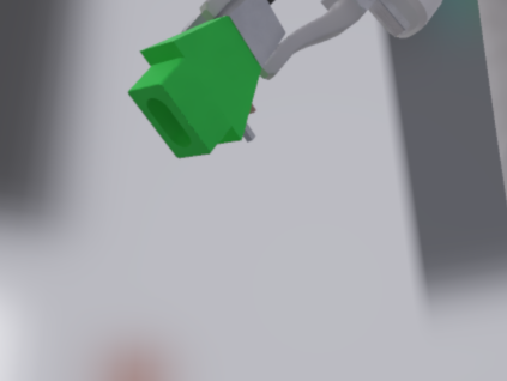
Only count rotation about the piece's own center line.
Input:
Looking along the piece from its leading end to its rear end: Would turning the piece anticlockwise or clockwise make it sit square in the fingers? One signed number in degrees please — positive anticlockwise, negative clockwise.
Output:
18

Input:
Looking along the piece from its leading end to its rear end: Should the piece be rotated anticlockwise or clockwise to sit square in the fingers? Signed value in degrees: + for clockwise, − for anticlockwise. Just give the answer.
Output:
-18

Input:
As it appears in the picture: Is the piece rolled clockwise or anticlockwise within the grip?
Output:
clockwise

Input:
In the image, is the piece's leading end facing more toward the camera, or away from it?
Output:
toward

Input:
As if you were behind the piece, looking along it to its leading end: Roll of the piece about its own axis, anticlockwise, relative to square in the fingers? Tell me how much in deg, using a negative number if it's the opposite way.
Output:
18
